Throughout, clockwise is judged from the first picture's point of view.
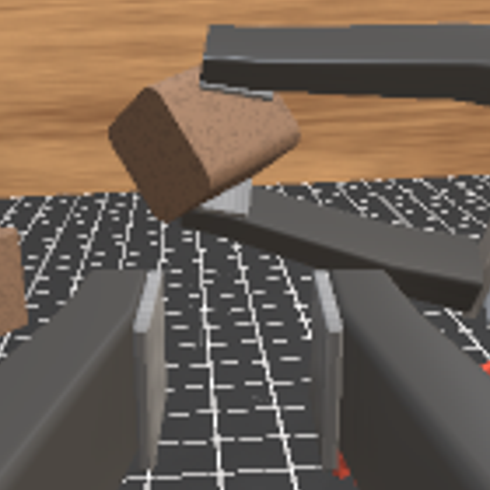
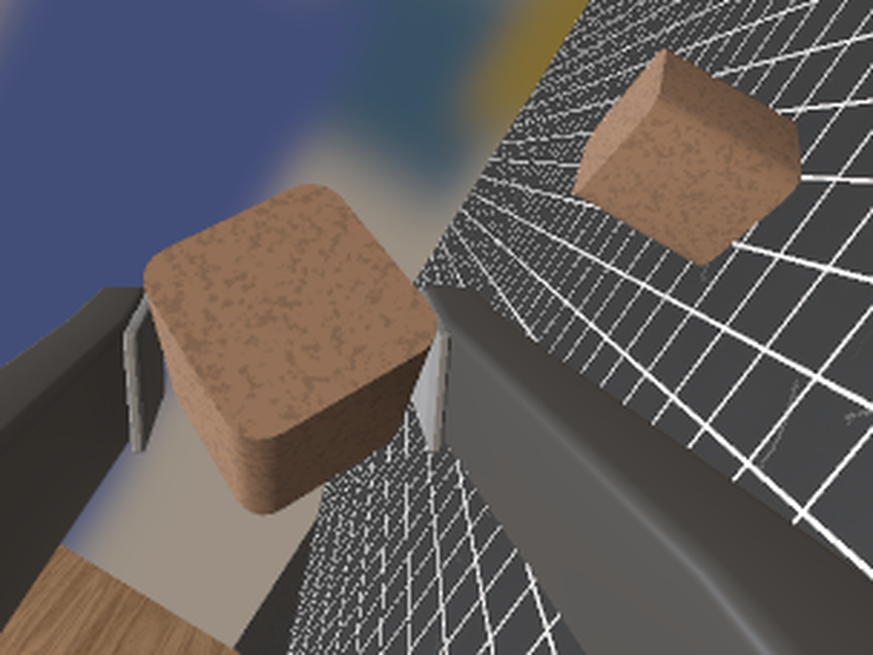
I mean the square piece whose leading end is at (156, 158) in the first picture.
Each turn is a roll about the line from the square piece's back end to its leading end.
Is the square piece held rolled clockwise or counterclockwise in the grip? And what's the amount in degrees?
Clockwise, 32 deg
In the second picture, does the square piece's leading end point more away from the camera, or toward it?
Away
